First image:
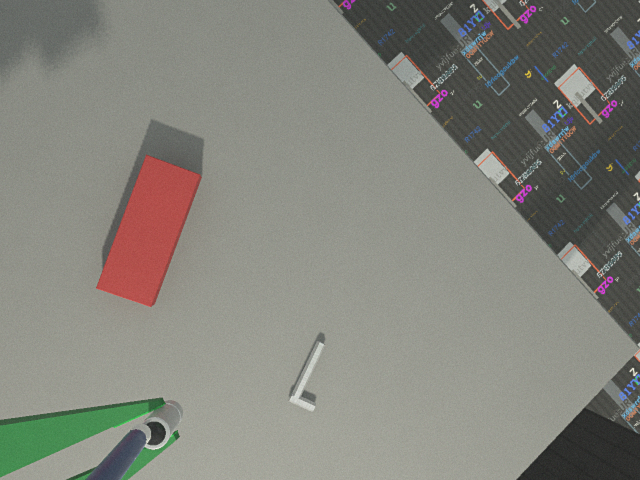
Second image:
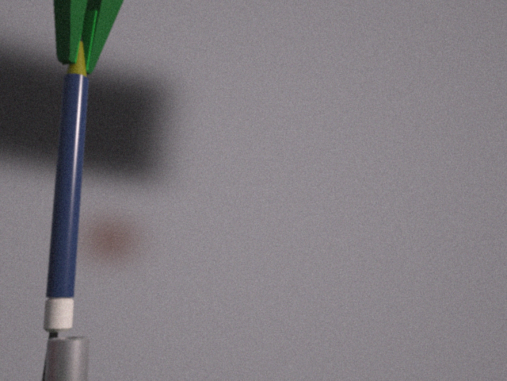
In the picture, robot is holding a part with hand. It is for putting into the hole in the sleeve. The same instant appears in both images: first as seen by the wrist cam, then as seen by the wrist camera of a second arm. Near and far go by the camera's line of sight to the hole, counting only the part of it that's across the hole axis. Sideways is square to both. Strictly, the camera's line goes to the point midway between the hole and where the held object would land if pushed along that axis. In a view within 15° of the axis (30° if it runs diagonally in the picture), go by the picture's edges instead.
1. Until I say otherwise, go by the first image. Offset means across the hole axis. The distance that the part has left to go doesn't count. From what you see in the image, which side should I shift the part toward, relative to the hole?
The right
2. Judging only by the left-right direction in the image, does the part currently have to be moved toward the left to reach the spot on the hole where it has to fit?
No
